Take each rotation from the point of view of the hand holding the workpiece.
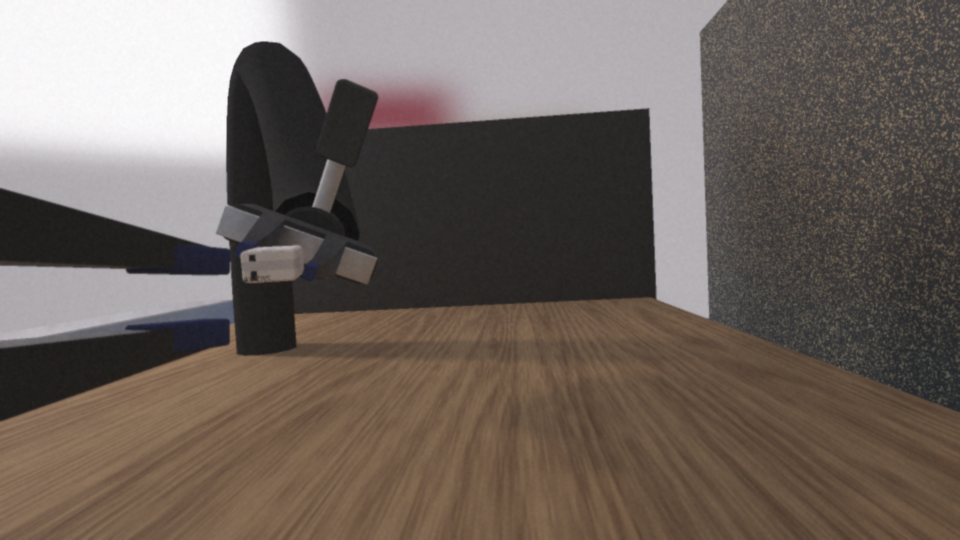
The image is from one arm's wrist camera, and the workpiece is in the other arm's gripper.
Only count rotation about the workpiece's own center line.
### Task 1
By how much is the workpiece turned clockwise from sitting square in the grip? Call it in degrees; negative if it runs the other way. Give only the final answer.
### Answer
23

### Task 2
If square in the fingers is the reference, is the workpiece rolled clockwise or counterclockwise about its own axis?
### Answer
clockwise
